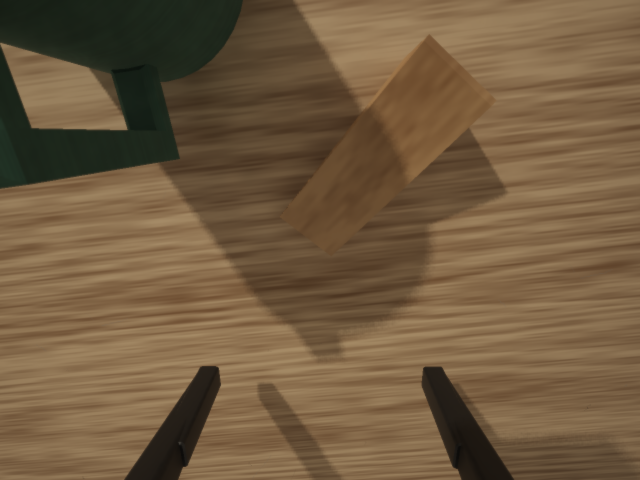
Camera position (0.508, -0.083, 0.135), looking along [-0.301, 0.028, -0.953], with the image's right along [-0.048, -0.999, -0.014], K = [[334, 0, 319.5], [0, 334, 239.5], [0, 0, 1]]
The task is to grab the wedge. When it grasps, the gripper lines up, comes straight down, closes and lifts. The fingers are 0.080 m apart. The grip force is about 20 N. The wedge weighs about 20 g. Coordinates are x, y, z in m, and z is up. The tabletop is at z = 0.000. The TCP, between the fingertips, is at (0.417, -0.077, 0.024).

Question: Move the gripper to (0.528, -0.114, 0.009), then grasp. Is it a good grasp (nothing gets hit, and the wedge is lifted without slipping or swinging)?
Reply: No.
